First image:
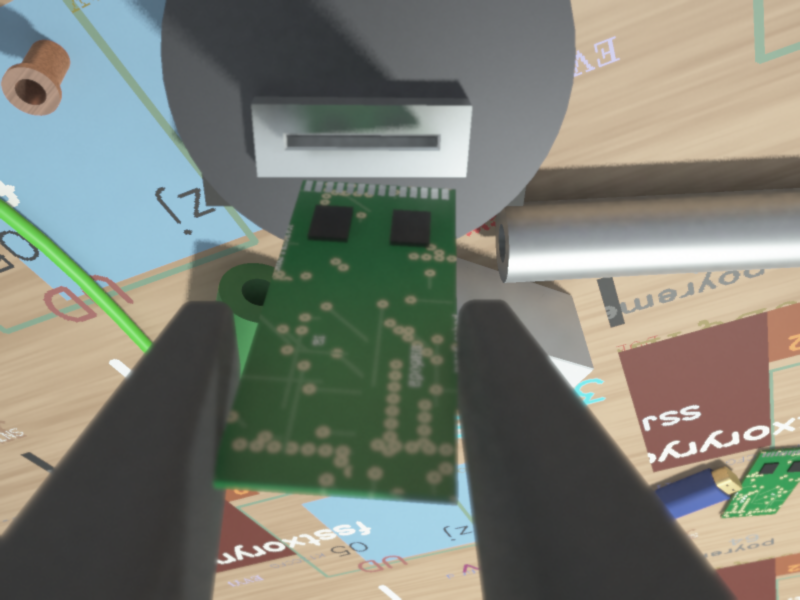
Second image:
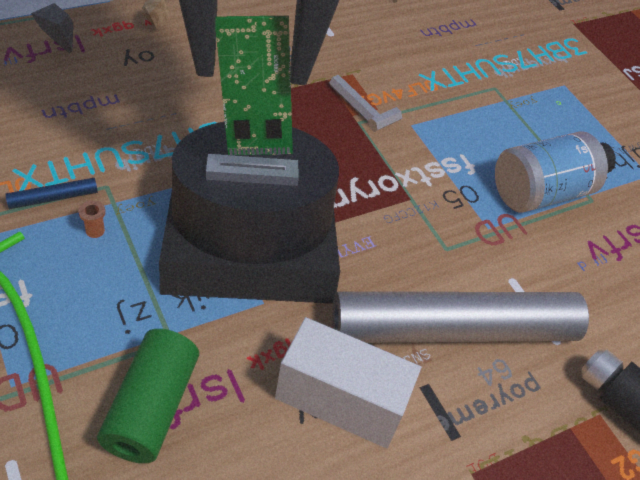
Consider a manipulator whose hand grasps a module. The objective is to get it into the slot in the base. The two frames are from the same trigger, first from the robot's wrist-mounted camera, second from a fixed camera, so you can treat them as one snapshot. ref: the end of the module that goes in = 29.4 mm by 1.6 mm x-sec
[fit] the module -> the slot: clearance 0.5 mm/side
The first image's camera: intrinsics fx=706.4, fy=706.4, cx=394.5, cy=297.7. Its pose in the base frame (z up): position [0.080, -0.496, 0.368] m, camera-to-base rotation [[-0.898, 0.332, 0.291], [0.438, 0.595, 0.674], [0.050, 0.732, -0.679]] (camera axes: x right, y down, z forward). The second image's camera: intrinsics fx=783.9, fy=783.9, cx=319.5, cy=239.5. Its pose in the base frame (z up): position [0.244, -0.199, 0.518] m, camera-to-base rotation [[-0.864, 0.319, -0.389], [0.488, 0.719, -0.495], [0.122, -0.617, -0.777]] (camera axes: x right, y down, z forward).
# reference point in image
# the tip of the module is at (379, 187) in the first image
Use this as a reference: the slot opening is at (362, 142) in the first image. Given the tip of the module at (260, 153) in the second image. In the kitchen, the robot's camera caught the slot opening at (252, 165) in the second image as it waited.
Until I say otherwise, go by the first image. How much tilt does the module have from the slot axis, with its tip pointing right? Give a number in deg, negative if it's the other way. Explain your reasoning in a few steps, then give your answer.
Tip at (379, 187)
50 mm back along its center line: (350, 376)
If it were straight, that would be at (393, 345)
The difference has a component of 45.9 px left
At about 7.35 px/mm, that's 45.9 / 7.35 = 6.2 mm
Its rear end leans asin(6.2 / 50) = 7° that way, so its tip points right
=> 7
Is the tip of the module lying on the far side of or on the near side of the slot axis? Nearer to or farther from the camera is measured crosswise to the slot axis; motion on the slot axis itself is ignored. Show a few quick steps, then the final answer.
The first image: tip at (379, 187), slot at (362, 142)
The second image: tip at (260, 153), slot at (252, 165)
Let g be the gap along the axis, d the offset away from the first image's camera, and s the offset to the right in the first image
s ≈ 2.5 mm
In the first image it looks 8.7 mm out along the axis: 0.36 g + 0.93 d - 0.02 s = 8.7
In the second image it looks 5.6 mm out along the axis: 0.84 g - 0.54 d + 0.05 s = 5.6
Solving: g = 10.1 mm, d = 5.5 mm
=> Far side
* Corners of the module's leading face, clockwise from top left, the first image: (303, 179), (455, 188), (455, 195), (303, 186)
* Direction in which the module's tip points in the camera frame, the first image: [0.06, -0.64, 0.76]
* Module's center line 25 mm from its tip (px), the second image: (257, 108)
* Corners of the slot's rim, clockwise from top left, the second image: (220, 161), (285, 166), (285, 169), (220, 164)
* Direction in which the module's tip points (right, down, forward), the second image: [0.00, 0.71, 0.71]
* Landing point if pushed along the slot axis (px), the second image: (259, 172)
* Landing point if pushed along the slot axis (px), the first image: (377, 166)
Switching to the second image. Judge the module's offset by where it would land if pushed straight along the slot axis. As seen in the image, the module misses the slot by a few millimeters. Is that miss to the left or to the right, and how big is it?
To the right, 3.1 mm
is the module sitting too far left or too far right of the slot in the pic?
too far right
